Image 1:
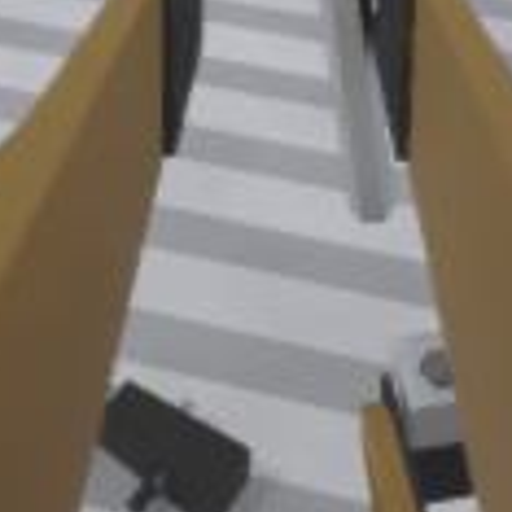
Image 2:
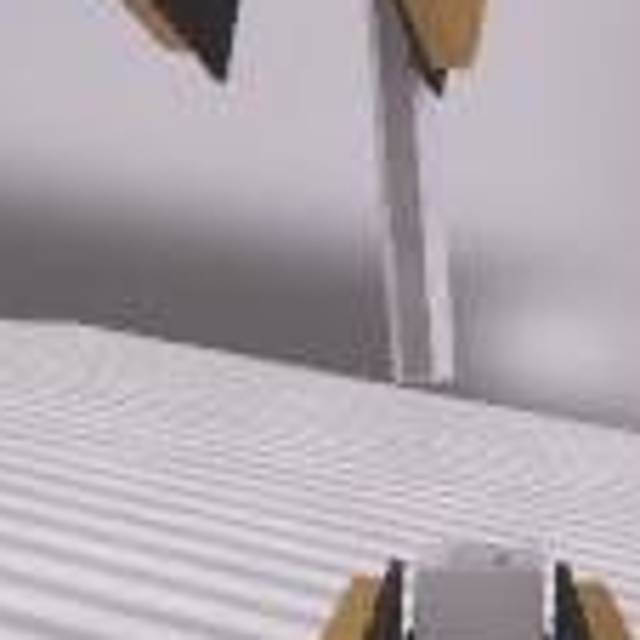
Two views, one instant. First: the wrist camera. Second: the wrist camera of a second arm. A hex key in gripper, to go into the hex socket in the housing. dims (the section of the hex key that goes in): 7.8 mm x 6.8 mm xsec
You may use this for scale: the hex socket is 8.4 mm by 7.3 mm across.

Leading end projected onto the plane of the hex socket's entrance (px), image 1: (373, 283)
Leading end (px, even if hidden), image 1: (372, 209)
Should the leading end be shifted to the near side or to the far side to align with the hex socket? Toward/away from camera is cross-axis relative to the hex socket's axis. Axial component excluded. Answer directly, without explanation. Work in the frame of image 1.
Near side
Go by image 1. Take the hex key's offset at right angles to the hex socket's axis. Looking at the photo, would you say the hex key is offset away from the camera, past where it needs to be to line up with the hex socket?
Yes
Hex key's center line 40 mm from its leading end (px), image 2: (400, 43)
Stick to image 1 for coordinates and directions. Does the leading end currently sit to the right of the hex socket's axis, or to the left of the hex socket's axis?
Left
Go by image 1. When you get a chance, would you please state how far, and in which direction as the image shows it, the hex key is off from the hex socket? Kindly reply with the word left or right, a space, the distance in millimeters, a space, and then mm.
left 11.7 mm
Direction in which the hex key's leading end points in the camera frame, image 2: [0.07, 0.98, 0.19]
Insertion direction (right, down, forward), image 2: [-0.02, 0.98, 0.19]
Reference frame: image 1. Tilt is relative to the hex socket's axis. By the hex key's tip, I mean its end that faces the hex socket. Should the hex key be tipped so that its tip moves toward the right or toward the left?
Its tip should move toward the left.
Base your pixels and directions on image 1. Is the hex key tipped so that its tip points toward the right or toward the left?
Its tip points toward the right.
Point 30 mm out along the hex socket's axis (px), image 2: (484, 288)
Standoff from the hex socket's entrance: 18.1 mm
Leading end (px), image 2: (424, 380)
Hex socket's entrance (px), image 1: (443, 365)
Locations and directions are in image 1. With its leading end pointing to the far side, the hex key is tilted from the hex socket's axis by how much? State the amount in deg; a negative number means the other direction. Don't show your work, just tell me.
+1
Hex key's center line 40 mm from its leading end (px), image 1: (347, 21)
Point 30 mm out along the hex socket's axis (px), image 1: (447, 234)
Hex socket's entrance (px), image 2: (479, 555)
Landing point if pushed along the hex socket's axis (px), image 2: (422, 524)
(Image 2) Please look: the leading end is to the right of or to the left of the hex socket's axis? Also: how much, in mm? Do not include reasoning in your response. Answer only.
Left, 6.9 mm
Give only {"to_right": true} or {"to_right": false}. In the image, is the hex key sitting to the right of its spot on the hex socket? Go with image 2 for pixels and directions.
{"to_right": false}
